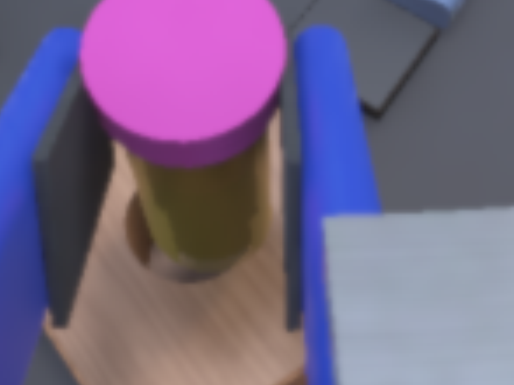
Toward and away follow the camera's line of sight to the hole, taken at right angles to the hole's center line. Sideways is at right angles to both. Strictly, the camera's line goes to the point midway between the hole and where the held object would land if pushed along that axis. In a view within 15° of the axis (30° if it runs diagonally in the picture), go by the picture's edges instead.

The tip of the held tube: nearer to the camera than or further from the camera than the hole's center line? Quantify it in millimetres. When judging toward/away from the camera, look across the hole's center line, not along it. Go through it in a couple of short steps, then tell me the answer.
Leading end at [210, 216], hole at [189, 220]
Gap along the axis ≈ 3.7 mm
Pushed straight in, it lands at [213, 223]
Its miss has a component of 11.5 px nearer to the camera
Scale that way ≈ 6.1 px/mm
Offset = 11.5 / 6.1 = 1.9 mm
So: nearer, 1.9 mm
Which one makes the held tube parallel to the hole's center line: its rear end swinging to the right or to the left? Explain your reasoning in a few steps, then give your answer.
Leading end at [210, 216]
50 mm back along its center line: [182, 51]
If it were straight, that would be at [155, 64]
The difference has a component of 30.0 px to the right
At about 9.29 px/mm, that's 30.0 / 9.29 = 3.2 mm
Its rear end leans asin(3.2 / 50) = 4° that way, so its leading end points to the left
So: left
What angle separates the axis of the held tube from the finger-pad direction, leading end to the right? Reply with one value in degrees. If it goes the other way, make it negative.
0
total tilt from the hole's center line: 4°
